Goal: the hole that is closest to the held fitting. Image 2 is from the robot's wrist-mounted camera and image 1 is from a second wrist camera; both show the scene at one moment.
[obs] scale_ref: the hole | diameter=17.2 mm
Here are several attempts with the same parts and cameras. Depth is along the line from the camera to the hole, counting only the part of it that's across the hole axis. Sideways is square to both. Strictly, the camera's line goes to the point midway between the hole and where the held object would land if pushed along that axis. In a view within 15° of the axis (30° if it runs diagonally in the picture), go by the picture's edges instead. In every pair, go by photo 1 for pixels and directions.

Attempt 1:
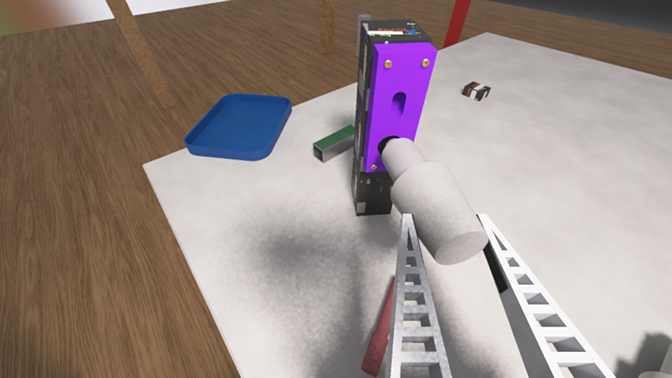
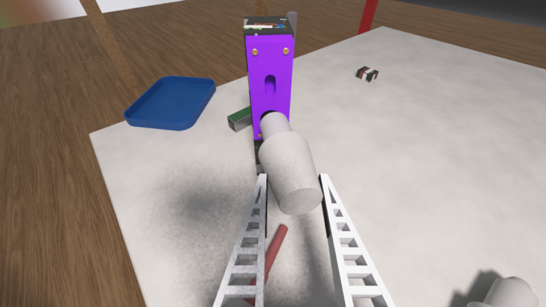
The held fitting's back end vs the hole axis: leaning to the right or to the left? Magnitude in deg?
right, 7.8°

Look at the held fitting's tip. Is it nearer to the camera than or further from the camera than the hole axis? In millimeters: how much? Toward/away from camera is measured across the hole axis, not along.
nearer, 2.8 mm
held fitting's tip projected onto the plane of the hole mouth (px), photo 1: (392, 142)
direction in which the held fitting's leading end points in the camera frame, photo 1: [-0.19, -0.66, 0.73]

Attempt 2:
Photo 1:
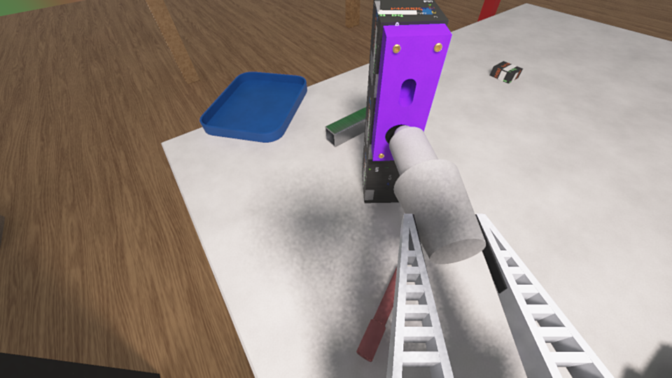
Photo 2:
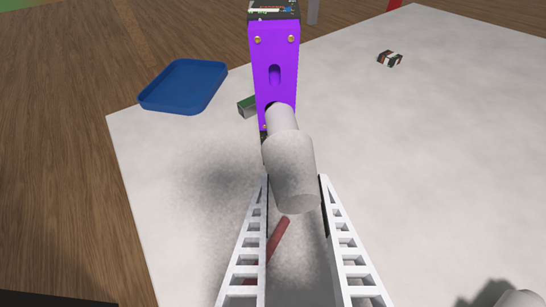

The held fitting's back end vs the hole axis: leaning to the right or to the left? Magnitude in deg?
right, 7.0°

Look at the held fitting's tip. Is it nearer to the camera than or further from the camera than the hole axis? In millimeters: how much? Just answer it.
nearer, 2.9 mm
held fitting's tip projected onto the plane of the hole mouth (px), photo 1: (402, 131)
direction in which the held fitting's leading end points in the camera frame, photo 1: [-0.13, -0.77, 0.63]

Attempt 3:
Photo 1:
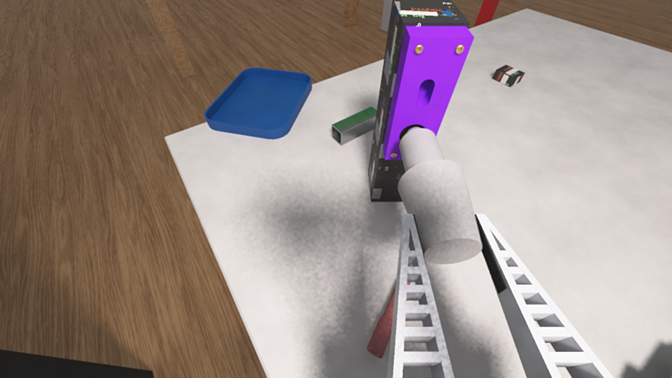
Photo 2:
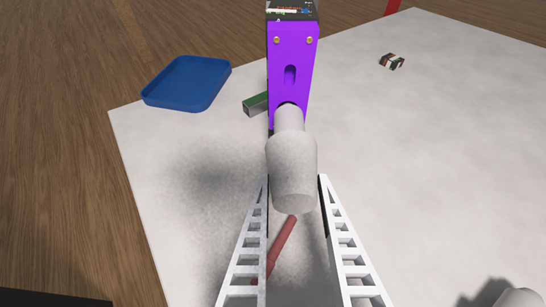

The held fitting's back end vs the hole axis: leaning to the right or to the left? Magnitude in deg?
right, 1.0°

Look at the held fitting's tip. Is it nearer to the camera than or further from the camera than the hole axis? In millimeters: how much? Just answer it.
nearer, 2.9 mm
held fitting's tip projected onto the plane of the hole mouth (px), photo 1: (413, 131)
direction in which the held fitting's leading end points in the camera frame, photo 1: [0.00, -0.76, 0.65]

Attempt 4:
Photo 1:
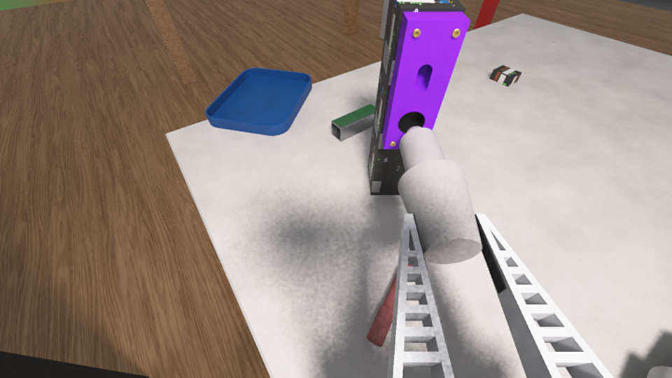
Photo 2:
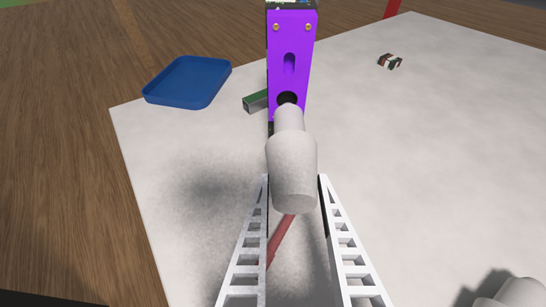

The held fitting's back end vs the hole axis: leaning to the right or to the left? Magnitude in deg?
right, 0.2°

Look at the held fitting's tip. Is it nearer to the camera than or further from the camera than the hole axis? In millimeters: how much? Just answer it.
further, 0.3 mm
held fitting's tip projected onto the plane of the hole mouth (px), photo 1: (411, 123)
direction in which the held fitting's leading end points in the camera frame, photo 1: [0.00, -0.76, 0.65]
